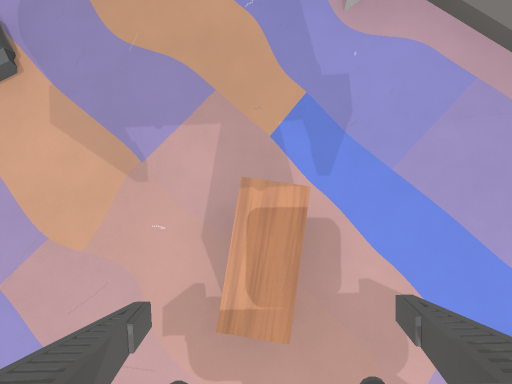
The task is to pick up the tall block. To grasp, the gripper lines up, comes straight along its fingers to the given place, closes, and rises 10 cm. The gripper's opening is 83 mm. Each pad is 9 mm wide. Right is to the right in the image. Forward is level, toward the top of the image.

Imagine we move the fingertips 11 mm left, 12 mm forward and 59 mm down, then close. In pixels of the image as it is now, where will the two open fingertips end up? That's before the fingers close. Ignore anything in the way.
(162, 278) and (336, 273)

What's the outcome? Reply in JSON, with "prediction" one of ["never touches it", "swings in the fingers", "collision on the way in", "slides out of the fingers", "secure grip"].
{"prediction": "secure grip"}

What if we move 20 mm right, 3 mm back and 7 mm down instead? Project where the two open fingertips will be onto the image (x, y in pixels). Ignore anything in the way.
(211, 321) and (446, 316)

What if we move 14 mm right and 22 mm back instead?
(189, 381) and (441, 376)
